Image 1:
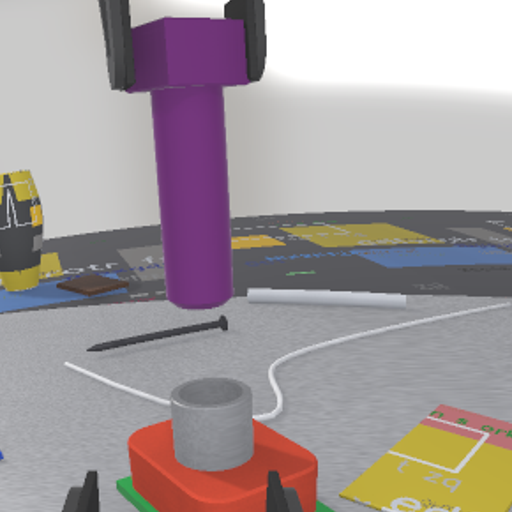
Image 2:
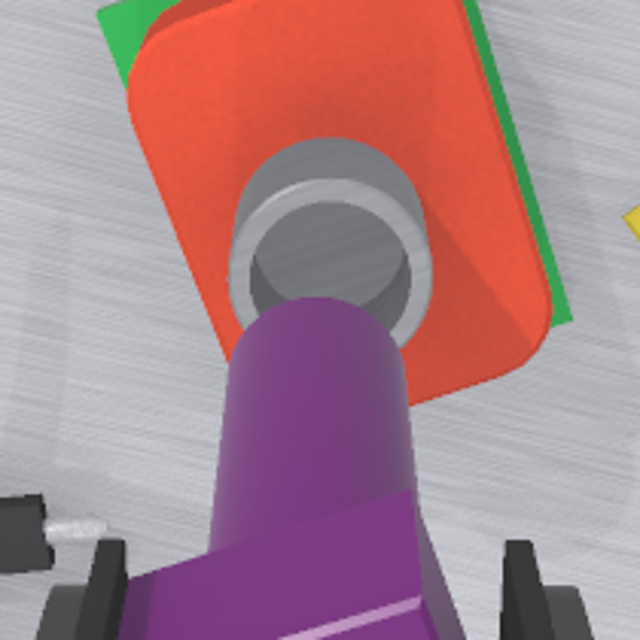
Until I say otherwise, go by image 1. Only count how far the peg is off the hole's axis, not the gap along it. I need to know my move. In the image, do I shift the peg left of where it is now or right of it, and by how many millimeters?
Right of it, 1.3 mm
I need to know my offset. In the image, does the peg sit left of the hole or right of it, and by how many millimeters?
Left of it, 1.3 mm
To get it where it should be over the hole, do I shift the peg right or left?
right
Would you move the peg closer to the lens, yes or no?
No
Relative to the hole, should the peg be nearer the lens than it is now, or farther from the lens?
Farther
